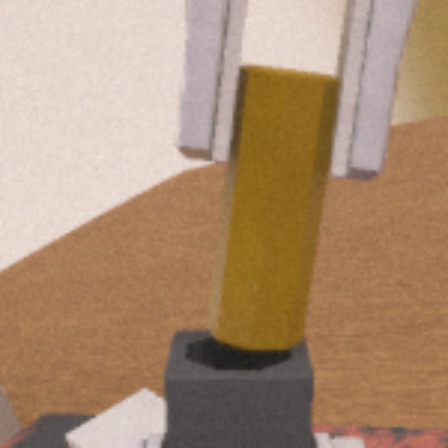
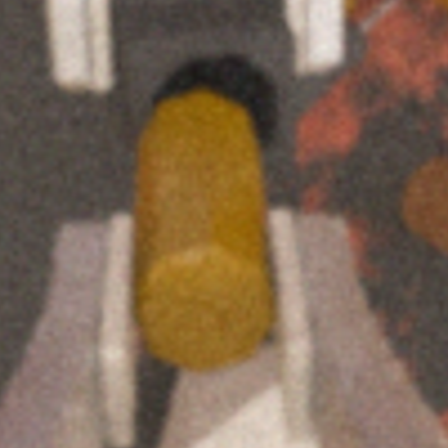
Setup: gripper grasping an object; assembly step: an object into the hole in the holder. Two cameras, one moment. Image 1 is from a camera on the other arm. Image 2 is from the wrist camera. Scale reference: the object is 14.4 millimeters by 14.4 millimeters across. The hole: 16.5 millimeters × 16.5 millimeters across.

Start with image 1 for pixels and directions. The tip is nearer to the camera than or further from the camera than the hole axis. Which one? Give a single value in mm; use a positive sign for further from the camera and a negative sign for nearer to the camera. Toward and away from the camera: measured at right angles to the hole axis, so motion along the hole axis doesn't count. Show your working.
Image 1: tip at (254, 338), hole at (238, 351)
Image 2: tip at (199, 143), hole at (215, 114)
Let g be the gap along the axis, d the offset away from image 1's camera, and s the offset to the right in image 1
s ≈ 2.4 mm
In image 1 it looks 2.1 mm out along the axis: 0.94 g + 0.33 d = 2.1
In image 2 it looks 2.8 mm out along the axis: 0.41 g + 0.87 d - 0.28 s = 2.8
Solving: g = 1.0 mm, d = 3.5 mm
Answer: 3.5
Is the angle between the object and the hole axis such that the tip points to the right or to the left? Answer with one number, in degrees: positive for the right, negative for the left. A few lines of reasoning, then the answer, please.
Tip at (254, 338)
30 mm back along its center line: (278, 153)
If it were straight, that would be at (255, 151)
The difference has a component of 23.7 px to the right
At about 6.64 px/mm, that's 23.7 / 6.64 = 3.6 mm
Its back end leans asin(3.6 / 30) = 7° that way, so its tip points to the left
Answer: -7
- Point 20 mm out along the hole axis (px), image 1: (238, 226)
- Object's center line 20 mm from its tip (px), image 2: (201, 212)
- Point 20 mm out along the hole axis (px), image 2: (240, 180)
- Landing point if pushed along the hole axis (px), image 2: (198, 140)
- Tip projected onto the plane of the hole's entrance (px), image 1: (254, 344)
